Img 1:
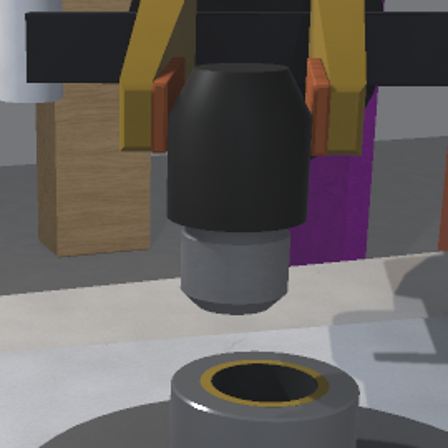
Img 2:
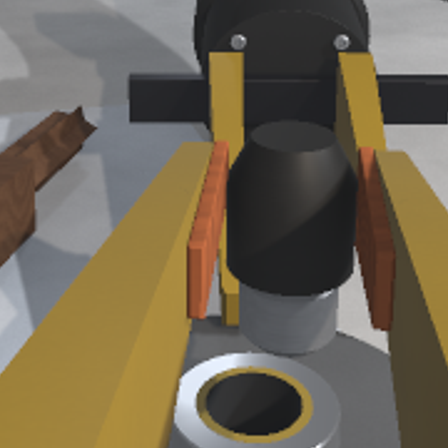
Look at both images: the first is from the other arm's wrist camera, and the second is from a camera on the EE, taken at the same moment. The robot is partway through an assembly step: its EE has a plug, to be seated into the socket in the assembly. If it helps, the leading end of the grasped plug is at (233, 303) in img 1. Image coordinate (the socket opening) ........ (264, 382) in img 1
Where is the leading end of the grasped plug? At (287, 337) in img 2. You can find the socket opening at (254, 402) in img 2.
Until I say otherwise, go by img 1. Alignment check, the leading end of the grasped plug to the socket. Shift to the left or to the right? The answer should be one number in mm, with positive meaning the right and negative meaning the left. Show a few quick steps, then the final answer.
Leading end at (233, 303), socket at (264, 382)
Gap along the axis ≈ 13.0 mm
Pushed straight in, it lands at (230, 380)
Its miss has a component of 33.7 px to the left
Scale that way ≈ 6.32 px/mm
Offset = 33.7 / 6.32 = 5.3 mm
Final answer: +5.3
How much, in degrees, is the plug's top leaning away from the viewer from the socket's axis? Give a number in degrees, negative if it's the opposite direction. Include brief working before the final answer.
If it were straight, the plug would be seen about 72° from end-on
It's seen about 73° from end-on
Its top leans 73 - 72 = 1° away from the viewer, so its leading end points toward the viewer
Final answer: +1
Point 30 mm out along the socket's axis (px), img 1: (272, 197)
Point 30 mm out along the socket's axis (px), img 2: (257, 243)
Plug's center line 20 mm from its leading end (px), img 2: (290, 228)
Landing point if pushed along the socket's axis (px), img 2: (284, 404)
